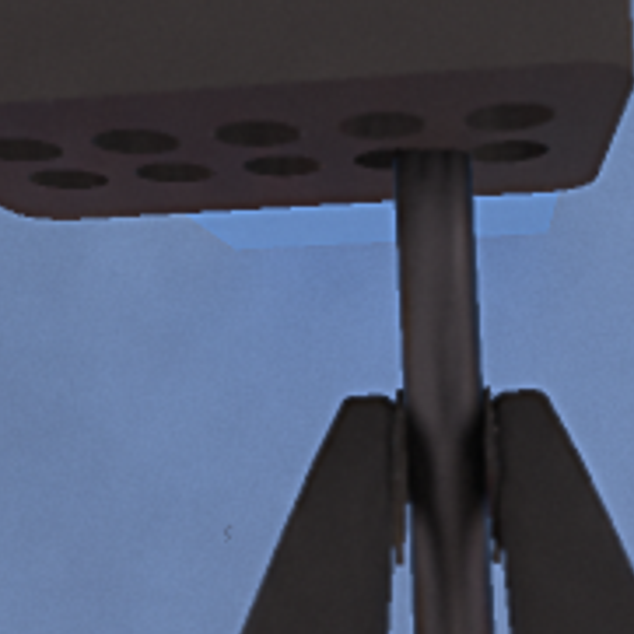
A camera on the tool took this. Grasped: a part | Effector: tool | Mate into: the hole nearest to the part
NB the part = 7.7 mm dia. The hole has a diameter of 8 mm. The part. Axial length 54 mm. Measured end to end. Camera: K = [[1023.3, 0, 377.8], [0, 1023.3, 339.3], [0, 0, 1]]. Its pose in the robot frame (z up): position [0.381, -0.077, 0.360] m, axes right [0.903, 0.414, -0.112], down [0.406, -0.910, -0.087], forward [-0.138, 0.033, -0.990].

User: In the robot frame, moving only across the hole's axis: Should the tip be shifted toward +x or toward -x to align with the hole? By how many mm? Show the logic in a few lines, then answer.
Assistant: Move to the right ≈ -3.7 mm, along [0.89, 0.45, -0.07]
Move further from the camera ≈ 0.0 mm, along [-0.06, -0.03, -1.00]
x: -3.7 × 0.89 + 0.0 × -0.06 = -3.3 mm
=> -x, 3.3 mm
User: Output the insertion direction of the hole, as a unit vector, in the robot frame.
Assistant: [-0.45, 0.89, 0.00]
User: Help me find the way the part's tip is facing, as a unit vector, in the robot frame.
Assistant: [-0.45, 0.89, 0.01]
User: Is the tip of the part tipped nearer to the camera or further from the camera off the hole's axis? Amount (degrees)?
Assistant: 0°
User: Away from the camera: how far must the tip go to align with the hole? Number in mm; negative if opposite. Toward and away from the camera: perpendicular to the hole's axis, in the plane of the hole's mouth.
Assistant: 0.0
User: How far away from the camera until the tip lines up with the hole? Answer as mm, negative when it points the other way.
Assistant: 0.0
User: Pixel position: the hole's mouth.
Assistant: (394, 159)
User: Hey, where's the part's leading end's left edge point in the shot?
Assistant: (392, 161)
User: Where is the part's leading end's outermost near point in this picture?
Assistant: (432, 148)
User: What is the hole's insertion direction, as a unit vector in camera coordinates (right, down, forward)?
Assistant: [-0.03, -1.00, 0.09]
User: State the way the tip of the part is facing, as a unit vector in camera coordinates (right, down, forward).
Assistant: [-0.04, -1.00, 0.08]
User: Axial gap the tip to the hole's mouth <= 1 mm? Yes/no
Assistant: yes
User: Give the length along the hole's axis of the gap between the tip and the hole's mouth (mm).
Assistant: 0.2 mm
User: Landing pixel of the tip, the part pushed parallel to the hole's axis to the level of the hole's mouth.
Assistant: (432, 157)
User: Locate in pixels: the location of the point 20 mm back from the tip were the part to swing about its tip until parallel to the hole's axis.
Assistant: (440, 363)
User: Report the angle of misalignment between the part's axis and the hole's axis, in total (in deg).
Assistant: 1°
